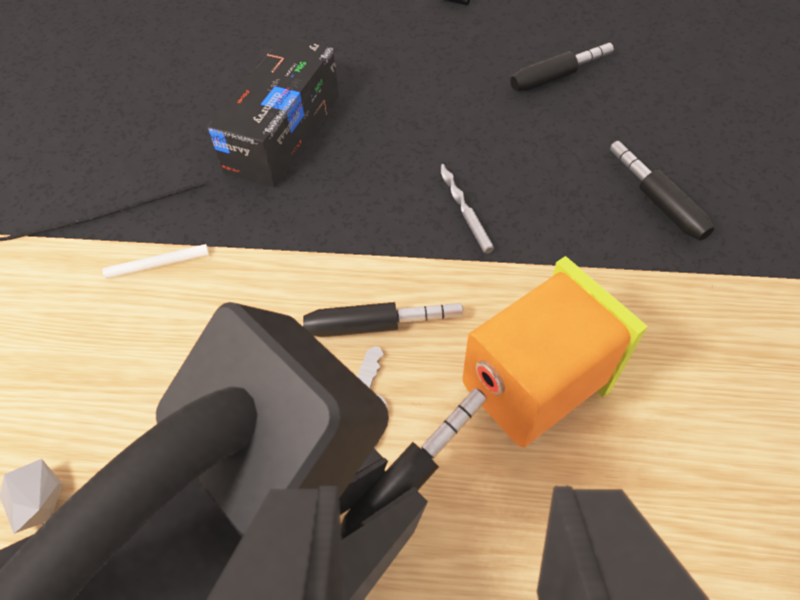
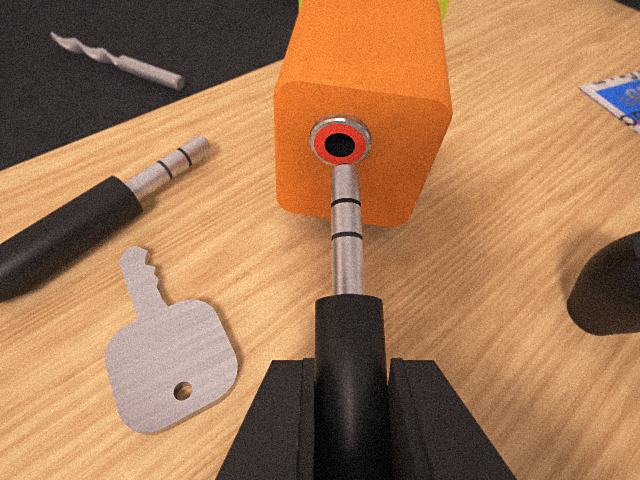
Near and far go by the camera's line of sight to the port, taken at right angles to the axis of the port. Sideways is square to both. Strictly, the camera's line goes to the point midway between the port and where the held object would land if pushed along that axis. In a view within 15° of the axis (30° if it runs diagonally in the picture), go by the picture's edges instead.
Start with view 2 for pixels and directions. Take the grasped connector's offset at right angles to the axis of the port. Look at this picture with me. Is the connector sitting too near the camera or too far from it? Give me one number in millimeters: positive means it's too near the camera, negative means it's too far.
-2.8 mm
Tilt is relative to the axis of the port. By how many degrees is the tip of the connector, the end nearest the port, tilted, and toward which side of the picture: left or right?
7° to the left
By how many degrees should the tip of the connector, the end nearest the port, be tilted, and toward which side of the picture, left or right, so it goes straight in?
7° to the right
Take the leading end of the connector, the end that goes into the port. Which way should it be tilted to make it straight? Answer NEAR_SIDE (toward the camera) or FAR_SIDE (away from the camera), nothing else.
FAR_SIDE
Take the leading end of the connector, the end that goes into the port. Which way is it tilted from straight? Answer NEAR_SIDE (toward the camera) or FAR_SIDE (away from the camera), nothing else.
NEAR_SIDE
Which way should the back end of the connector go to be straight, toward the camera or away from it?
Toward the camera, by 13°.
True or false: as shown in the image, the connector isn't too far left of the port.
True
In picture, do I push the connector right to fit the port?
No
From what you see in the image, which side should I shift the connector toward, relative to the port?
The left
